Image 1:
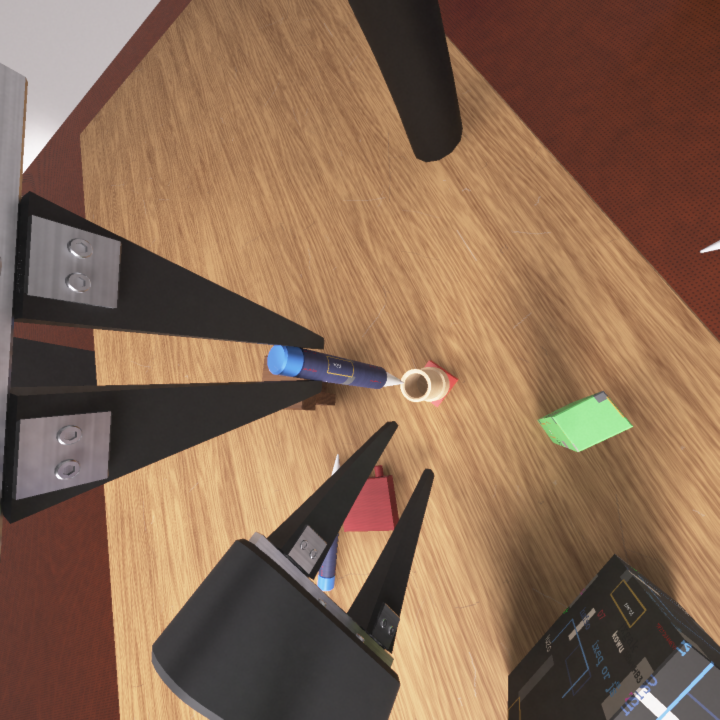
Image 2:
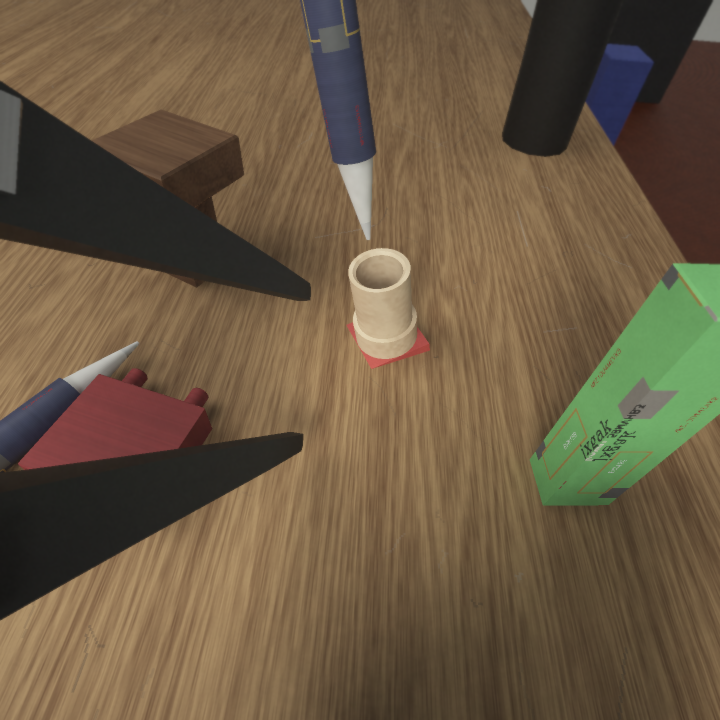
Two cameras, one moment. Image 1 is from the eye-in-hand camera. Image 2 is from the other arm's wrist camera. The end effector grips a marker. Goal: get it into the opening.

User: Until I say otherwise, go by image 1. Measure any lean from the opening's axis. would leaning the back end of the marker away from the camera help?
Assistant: no

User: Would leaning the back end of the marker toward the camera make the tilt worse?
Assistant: No

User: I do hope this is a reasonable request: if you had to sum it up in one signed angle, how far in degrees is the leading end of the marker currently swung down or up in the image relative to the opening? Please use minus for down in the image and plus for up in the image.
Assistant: -8°

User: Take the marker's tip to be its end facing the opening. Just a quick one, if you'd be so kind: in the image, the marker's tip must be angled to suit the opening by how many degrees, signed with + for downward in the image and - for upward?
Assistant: -8°

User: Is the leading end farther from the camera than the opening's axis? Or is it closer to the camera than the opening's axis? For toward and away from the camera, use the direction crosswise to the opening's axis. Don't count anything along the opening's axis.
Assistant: farther

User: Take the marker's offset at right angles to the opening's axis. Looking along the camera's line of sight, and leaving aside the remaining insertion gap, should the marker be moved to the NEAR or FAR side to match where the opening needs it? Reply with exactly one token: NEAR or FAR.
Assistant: NEAR

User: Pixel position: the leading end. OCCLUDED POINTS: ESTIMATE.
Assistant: x=402, y=382

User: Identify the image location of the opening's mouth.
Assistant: x=415, y=385

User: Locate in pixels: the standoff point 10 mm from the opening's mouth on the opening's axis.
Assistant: x=410, y=386

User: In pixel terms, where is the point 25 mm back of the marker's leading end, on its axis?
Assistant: x=383, y=378

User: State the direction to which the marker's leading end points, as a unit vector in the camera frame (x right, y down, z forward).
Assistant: [0.63, 0.15, 0.76]

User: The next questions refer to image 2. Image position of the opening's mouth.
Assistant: x=379, y=269

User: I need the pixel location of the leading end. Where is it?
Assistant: x=368, y=239

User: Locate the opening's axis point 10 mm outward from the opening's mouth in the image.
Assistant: x=376, y=250

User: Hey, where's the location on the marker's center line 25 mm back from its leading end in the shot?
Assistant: x=357, y=174

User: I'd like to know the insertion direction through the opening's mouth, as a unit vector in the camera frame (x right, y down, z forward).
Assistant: [0.12, 0.57, 0.81]

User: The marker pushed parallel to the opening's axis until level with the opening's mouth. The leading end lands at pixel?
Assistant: x=371, y=261

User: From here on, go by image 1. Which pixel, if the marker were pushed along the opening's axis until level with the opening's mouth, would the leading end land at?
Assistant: x=409, y=382
